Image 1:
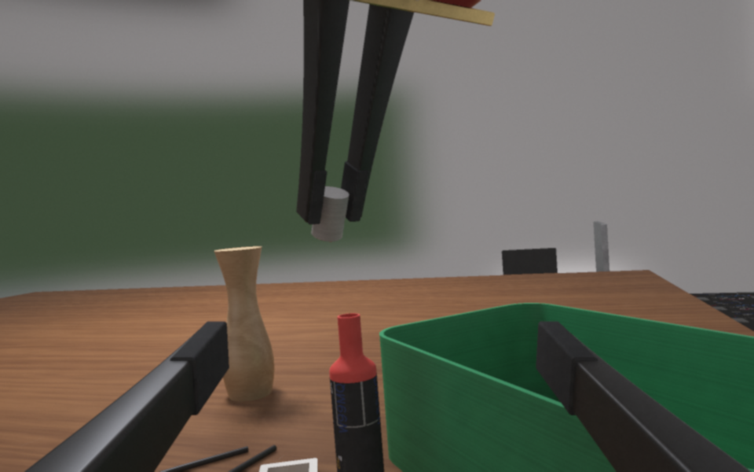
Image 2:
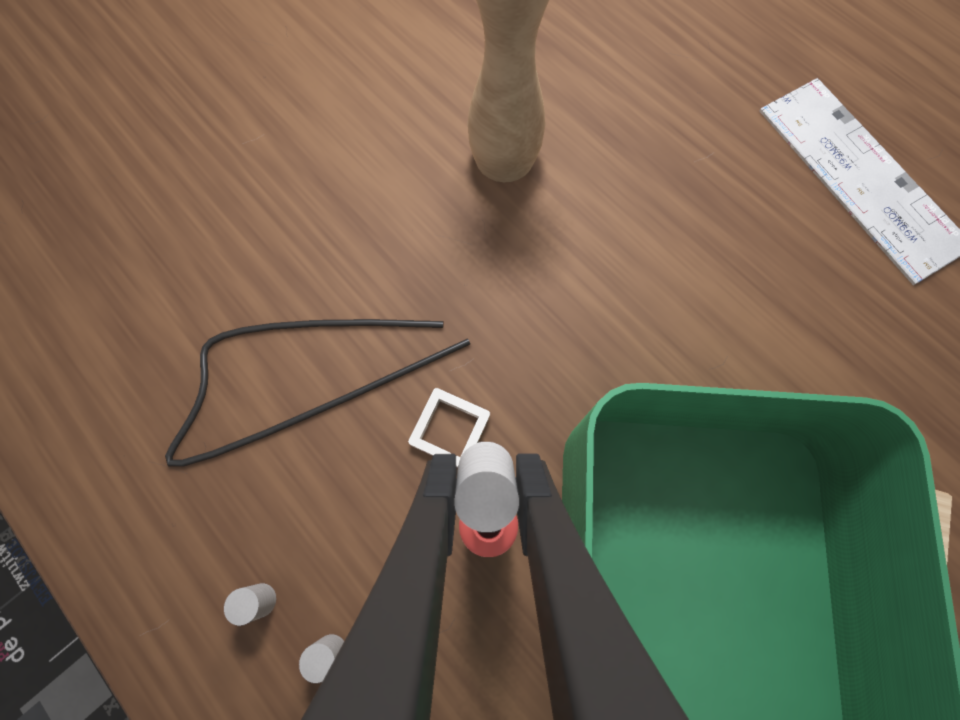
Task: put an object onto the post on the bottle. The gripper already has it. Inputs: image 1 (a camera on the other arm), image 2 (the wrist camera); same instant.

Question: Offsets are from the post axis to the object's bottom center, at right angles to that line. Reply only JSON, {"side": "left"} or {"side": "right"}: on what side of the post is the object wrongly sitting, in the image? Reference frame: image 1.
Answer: {"side": "left"}
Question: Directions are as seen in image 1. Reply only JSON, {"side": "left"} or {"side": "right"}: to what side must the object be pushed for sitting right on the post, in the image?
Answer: {"side": "right"}
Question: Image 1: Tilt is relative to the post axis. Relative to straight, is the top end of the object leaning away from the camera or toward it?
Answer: It leans 24 degrees toward the camera.
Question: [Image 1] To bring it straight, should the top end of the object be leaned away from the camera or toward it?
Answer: Lean it 24 degrees away from the camera.
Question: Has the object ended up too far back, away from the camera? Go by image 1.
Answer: Yes
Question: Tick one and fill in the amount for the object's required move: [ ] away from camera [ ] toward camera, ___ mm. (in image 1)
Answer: Toward camera, 13 mm
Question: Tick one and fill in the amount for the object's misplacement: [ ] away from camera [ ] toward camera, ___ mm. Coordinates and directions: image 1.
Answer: Away from camera, 13 mm
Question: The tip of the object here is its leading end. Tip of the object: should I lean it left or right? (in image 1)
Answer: Right.
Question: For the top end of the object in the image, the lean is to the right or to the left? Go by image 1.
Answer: right
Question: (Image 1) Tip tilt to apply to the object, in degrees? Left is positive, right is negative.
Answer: -12°
